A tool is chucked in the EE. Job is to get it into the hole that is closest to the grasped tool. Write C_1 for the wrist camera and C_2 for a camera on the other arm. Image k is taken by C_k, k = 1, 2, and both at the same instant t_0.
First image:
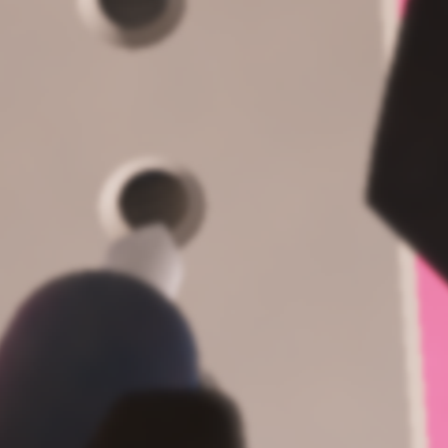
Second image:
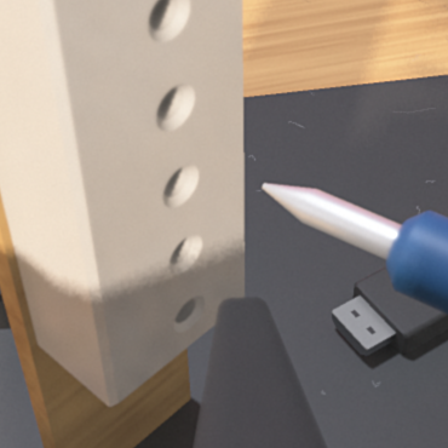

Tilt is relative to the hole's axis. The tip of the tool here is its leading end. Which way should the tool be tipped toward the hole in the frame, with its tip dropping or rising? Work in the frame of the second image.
rising
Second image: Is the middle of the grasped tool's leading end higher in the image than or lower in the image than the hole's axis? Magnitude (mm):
2 mm lower
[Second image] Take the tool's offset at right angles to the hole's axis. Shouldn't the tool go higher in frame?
Yes
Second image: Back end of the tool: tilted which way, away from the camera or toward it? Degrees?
Away from the camera, 7°
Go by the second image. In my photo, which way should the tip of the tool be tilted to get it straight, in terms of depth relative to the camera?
Away from the camera
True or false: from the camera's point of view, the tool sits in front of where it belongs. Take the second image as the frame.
False
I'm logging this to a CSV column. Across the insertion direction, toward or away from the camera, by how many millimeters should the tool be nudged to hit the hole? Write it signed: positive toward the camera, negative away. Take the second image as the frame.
3
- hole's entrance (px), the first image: [153, 207]
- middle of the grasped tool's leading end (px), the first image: [159, 229]
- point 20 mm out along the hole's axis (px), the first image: [168, 305]
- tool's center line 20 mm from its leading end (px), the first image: [107, 346]
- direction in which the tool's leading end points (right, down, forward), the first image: [-0.03, -0.31, 0.95]
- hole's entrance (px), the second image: [175, 107]
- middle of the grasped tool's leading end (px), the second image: [263, 185]
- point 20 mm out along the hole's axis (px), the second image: [282, 176]
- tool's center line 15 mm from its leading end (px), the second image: [363, 229]
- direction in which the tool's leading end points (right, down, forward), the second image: [-0.86, -0.38, 0.34]
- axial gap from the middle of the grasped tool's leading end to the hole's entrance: 17 mm
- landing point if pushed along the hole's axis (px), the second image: [177, 129]
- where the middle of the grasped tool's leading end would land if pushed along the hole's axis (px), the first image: [147, 153]
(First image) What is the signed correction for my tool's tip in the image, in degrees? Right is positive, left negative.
-11°
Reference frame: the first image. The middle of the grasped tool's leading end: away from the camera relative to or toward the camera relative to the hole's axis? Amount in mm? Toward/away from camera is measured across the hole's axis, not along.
4 mm toward
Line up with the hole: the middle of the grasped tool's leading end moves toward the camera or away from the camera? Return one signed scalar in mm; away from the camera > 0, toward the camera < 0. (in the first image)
4
